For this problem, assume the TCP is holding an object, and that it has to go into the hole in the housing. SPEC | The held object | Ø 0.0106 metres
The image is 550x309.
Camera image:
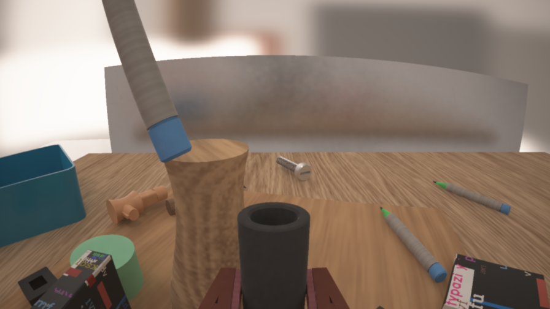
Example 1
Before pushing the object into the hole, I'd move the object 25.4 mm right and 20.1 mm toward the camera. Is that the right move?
Not yet. Tilt the object's rear end 23° right and 7° toward the camera, pivoting on its leading end. Then make that move, and push it straight in.
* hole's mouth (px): [273, 214]
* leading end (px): [177, 157]
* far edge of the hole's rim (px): [269, 205]
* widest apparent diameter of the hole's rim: 48 px
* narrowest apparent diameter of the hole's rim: 19 px
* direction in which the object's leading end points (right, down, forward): [0.40, 0.91, 0.14]
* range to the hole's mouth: 7.0 cm
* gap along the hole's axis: 11.6 mm
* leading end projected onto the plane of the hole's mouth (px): [180, 193]
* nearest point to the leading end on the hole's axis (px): [273, 169]
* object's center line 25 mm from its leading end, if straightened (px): [175, 73]
